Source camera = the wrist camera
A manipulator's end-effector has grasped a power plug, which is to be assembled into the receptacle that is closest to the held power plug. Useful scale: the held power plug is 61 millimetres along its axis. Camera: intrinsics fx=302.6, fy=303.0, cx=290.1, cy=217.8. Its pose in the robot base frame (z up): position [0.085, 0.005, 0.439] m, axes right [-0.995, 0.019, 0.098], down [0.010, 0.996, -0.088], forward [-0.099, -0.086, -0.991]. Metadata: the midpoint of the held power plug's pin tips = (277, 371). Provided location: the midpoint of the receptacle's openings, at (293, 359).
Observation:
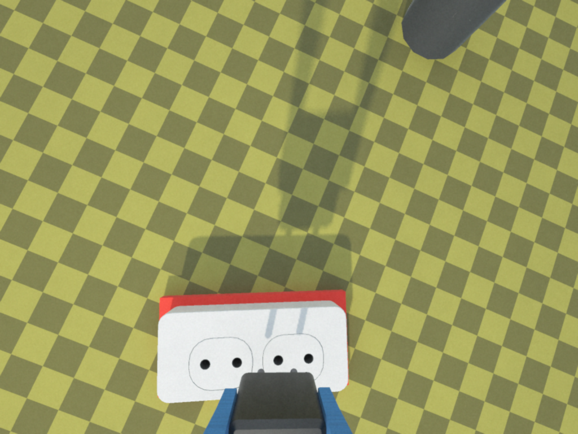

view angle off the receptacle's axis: 21 degrees
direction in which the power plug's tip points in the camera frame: [-0.05, 0.05, 1.00]
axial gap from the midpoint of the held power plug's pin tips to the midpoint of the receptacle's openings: 11.2 mm
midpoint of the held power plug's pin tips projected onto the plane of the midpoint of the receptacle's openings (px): (276, 364)

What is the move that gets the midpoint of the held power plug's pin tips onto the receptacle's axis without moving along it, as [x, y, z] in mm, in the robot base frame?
[-10.7, -2.3, 0.0]

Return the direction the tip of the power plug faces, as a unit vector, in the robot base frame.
[-0.05, -0.04, -1.00]

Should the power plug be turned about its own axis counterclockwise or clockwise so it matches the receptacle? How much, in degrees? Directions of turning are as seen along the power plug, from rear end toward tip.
counterclockwise, 2 degrees

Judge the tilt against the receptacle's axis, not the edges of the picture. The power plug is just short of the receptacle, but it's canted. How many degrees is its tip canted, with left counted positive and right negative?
-3°

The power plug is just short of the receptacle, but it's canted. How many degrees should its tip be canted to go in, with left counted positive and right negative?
+3°

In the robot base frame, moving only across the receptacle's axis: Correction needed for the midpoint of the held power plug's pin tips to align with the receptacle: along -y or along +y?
-y

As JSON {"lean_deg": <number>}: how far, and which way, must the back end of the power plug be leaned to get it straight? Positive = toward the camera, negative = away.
{"lean_deg": 2}

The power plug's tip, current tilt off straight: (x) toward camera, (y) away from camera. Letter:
x

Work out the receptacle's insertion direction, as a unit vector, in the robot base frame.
[0.00, 0.00, -1.00]

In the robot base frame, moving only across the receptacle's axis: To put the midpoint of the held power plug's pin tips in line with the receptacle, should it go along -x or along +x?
-x
